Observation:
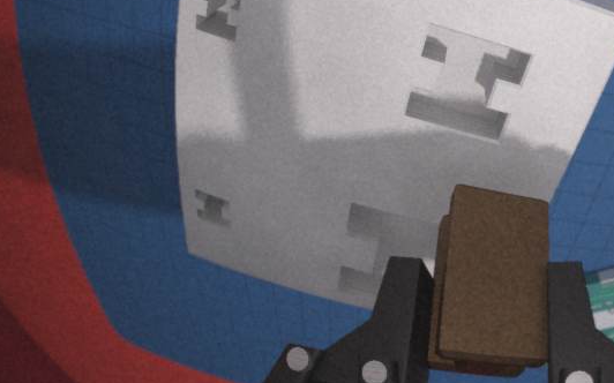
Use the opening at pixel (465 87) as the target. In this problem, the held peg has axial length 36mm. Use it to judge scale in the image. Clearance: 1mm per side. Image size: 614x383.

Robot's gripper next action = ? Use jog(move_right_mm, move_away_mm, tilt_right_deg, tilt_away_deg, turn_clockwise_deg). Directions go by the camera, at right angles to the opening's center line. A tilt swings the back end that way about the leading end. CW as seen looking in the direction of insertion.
jog(-4.7, -26.2, 6, -21, 2)
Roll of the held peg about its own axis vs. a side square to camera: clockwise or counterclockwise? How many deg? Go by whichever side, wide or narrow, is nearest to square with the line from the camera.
Clockwise, 13 degrees
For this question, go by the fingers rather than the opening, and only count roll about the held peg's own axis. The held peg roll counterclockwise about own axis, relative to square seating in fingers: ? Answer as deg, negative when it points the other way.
-20
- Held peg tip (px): (491, 210)
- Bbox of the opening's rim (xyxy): [406, 27, 527, 140]
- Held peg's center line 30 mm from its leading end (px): (483, 341)
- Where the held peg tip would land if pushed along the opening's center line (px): (489, 185)
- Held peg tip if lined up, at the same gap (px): (465, 108)
